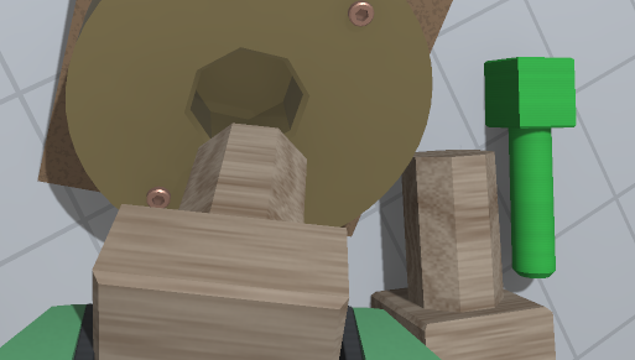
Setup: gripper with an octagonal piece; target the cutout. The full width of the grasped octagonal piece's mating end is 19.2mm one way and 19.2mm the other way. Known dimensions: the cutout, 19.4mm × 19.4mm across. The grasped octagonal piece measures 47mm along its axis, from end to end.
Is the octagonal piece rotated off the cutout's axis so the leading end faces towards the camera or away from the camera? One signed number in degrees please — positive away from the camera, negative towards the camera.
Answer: 3
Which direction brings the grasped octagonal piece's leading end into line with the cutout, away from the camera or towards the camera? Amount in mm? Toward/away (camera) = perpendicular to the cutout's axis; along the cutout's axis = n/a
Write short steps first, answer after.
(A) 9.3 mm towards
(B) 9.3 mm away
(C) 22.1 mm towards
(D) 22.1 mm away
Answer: Leading end at (251, 172), cutout at (247, 104)
Gap along the axis ≈ 8.3 mm
Pushed straight in, it lands at (247, 147)
Its miss has a component of 43.0 px away from the camera
Scale that way ≈ 4.64 px/mm
Offset = 43.0 / 4.64 = 9.3 mm
Answer: A
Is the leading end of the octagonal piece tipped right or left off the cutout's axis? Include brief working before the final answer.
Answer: Leading end at (251, 172)
30 mm back along its center line: (230, 288)
If it were straight, that would be at (267, 292)
The difference has a component of 36.5 px left
At about 7.14 px/mm, that's 36.5 / 7.14 = 5.1 mm
Its rear end leans asin(5.1 / 30) = 10° that way, so its leading end points right
Answer: right
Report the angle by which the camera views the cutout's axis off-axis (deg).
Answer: 29 degrees
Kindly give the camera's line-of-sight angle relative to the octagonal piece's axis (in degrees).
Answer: 33 degrees
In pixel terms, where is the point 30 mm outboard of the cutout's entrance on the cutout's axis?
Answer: (262, 202)
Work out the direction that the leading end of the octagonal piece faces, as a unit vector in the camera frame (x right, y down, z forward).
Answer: [0.03, -0.40, 0.91]
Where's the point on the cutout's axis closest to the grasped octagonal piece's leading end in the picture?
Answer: (251, 127)
